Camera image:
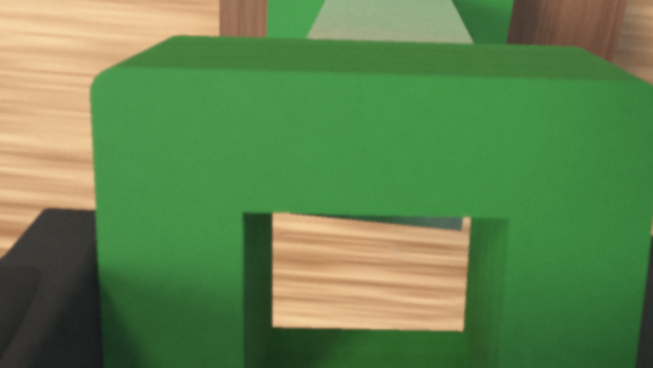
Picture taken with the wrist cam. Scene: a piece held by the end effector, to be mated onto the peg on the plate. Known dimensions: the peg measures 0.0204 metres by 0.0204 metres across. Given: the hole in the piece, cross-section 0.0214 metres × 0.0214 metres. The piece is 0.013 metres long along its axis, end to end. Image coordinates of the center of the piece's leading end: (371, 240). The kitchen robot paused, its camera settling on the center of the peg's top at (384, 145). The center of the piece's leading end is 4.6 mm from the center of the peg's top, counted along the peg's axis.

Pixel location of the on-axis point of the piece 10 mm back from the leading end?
(372, 306)
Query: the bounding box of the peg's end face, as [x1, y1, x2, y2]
[290, 52, 487, 231]
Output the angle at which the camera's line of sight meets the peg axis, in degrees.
29.6°
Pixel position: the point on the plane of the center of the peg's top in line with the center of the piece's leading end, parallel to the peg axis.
(372, 213)
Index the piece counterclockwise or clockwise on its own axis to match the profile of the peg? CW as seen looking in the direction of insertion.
Clockwise
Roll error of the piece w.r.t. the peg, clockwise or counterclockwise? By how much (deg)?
Counterclockwise, 3.5°
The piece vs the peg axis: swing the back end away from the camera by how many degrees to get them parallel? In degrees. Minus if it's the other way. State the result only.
6.8
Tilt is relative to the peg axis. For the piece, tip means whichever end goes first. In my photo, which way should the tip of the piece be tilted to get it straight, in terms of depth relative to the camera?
Toward the camera
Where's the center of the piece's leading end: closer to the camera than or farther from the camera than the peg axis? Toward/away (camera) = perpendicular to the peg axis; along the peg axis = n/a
Farther
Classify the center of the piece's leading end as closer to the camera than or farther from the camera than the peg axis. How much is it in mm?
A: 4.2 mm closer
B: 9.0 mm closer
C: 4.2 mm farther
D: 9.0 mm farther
D
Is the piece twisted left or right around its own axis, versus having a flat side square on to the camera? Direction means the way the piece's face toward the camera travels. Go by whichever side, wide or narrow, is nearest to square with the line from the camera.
Right
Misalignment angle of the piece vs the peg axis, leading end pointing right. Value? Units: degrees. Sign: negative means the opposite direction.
-2.1
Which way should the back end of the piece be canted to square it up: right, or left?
It should be canted left.
